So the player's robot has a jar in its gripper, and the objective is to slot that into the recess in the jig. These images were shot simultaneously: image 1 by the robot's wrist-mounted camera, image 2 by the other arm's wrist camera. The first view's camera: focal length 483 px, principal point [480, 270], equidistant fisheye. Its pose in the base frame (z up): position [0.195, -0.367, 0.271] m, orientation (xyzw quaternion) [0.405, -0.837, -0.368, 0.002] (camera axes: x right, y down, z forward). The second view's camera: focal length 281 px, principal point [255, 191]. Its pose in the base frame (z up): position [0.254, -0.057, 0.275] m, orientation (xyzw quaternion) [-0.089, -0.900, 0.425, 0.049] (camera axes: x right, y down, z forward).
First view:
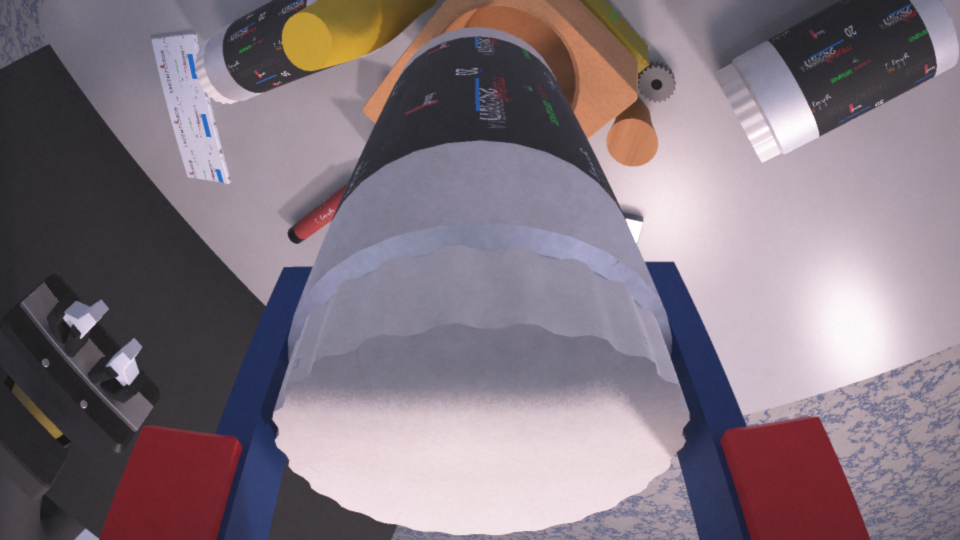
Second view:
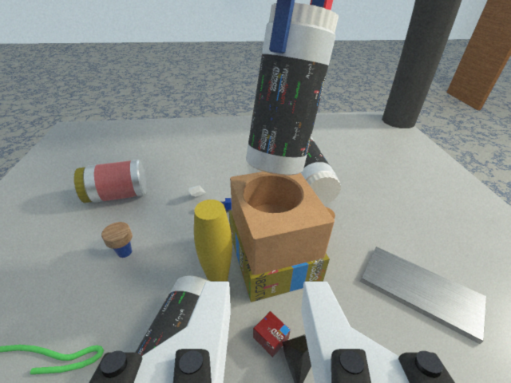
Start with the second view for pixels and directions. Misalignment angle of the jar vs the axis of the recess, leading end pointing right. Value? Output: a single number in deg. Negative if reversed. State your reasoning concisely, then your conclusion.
Leading end at [274, 165]
50 mm back along its center line: [283, 115]
If it were straight, that would be at [277, 119]
The difference has a component of 6.7 px right
At about 1.08 px/mm, that's 6.7 / 1.08 = 6.2 mm
Its tail end leans asin(6.2 / 50) = 7° that way, so its leading end points left
Answer: -7
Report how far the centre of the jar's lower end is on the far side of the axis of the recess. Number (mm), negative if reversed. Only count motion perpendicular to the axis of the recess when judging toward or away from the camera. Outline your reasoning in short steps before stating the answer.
The second view: leading end at [274, 165], recess at [272, 191]
The first view: leading end at [476, 106], recess at [498, 80]
Let g be the gap along the axis, d the offset away from the second view's camera, and s the offset to the right in the second view
s ≈ -0.2 mm
In the second view it looks 27.1 mm out along the axis: 0.77 g + 0.63 d = 27.1
In the first view it looks 12.1 mm out along the axis: 0.39 g - 0.84 d + 0.36 s = 12.1
Solving: g = 34.1 mm, d = 1.3 mm
Answer: 1.3
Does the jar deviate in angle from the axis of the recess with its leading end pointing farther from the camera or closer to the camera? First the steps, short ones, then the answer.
If it were straight, the jar would be seen about 56° from end-on
It's seen about 73° from end-on
Its tail end leans 73 - 56 = 17° farther from the camera, so its leading end points closer to the camera
Answer: Closer
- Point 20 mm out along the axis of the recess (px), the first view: [484, 95]
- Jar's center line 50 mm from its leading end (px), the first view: [477, 168]
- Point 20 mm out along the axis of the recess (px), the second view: [273, 176]
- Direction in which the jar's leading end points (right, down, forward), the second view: [-0.16, 0.90, 0.40]
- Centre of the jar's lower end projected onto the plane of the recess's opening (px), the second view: [272, 190]
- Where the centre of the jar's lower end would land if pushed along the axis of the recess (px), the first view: [500, 79]
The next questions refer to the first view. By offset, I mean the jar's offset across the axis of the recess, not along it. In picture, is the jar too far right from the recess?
Yes
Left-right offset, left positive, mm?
-1.1 mm
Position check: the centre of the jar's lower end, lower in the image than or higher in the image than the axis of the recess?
Higher
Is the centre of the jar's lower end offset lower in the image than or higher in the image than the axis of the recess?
Higher
